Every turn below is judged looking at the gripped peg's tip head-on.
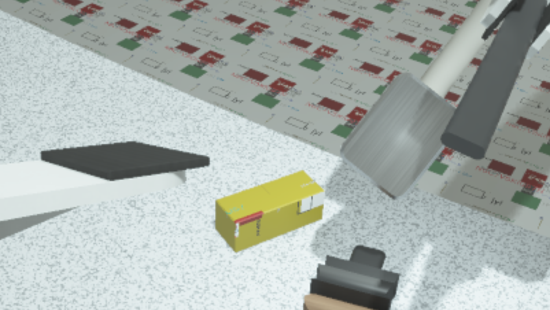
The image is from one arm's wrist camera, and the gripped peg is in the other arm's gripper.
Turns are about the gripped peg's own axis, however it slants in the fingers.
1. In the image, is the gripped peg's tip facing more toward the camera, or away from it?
Toward
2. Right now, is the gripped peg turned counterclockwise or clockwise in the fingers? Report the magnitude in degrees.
Counterclockwise, 15°
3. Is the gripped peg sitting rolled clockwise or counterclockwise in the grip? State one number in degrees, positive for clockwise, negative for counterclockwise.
-15
